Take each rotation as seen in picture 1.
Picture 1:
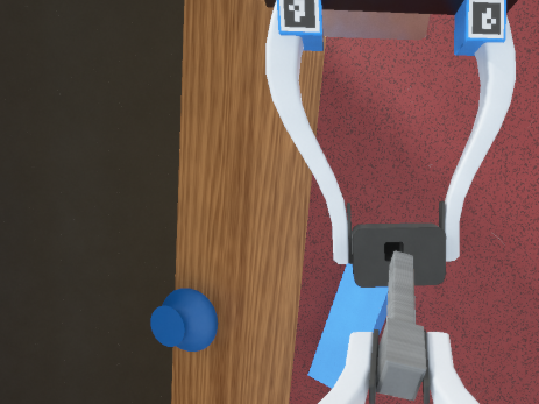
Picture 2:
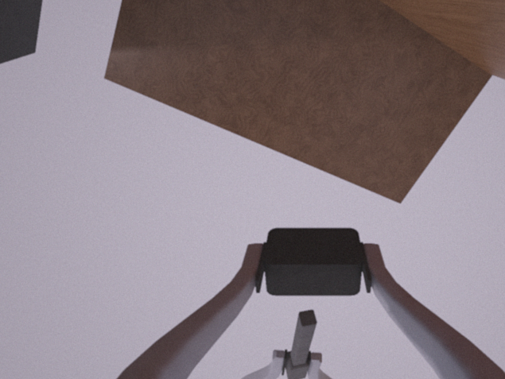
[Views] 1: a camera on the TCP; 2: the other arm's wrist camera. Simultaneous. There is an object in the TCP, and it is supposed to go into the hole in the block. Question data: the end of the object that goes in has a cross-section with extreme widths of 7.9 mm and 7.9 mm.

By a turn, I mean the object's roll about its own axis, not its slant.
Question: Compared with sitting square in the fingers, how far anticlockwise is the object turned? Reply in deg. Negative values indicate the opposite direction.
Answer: -16
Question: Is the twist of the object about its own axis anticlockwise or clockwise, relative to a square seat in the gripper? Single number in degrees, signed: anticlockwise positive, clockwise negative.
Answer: -16
